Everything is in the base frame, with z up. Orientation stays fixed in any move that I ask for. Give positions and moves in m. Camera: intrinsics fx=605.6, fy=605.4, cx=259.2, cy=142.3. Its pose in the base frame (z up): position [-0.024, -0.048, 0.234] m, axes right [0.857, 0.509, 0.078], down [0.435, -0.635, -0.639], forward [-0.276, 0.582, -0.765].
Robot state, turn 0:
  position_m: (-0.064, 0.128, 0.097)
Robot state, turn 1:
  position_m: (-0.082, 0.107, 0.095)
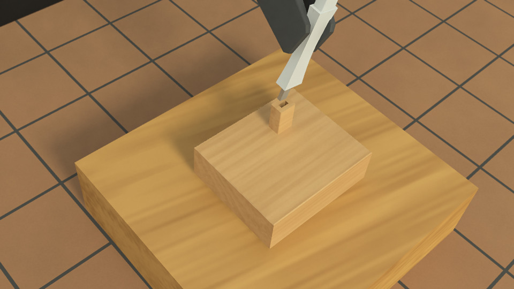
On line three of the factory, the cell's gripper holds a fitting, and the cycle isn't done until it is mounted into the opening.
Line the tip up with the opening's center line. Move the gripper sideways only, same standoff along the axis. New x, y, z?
(-0.081, 0.107, 0.095)

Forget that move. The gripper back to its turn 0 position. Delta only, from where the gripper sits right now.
(0.018, 0.021, 0.002)
